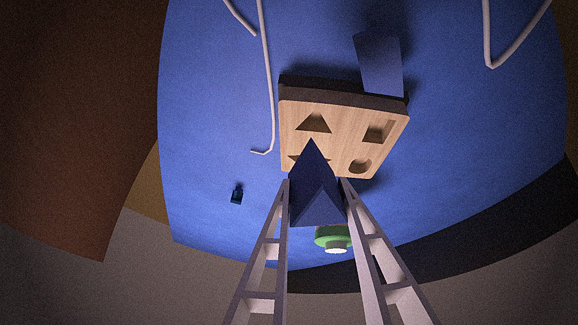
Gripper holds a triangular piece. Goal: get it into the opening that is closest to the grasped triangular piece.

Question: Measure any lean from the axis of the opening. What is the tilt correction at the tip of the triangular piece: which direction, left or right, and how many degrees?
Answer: Right, 8°
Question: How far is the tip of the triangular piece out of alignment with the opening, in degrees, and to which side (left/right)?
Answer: 8 degrees, left
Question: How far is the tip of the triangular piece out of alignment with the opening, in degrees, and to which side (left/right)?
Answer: 8 degrees, left
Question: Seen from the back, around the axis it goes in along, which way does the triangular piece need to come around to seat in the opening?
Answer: Clockwise
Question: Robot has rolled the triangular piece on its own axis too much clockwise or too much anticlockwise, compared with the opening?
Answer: anticlockwise
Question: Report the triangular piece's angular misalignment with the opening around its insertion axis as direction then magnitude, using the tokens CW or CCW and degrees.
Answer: CCW 4
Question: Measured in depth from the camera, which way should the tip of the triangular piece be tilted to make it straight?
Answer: Toward the camera
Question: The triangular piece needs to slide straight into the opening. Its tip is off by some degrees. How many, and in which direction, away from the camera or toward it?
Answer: 26 degrees, away from the camera.
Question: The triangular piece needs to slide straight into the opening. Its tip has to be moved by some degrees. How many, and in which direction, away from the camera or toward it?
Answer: 26 degrees, toward the camera.
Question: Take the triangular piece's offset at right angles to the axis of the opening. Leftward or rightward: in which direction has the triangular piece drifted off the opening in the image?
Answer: Leftward
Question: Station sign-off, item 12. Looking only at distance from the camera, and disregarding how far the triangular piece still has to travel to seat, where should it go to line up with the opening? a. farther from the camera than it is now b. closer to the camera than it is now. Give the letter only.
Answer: a
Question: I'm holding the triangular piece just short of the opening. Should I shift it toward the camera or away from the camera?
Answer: I should shift it away from the camera.
